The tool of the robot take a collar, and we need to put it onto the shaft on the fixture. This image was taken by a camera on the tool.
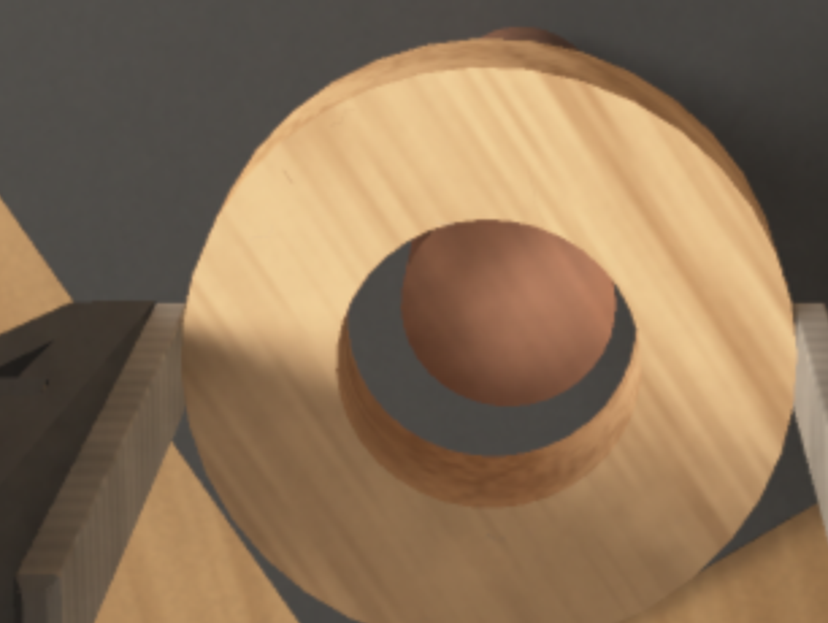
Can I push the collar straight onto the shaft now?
Yes. It's lined up and straight, so guide it straight on.
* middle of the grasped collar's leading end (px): [492, 320]
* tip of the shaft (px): [508, 305]
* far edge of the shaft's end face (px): [500, 405]
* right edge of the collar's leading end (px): [782, 341]
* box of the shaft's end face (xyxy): [401, 202, 614, 405]
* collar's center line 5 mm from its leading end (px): [489, 359]
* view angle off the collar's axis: 24°
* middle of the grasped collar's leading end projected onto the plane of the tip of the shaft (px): [494, 296]
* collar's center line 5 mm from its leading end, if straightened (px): [489, 358]
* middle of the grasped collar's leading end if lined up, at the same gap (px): [506, 329]
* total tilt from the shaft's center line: 0°
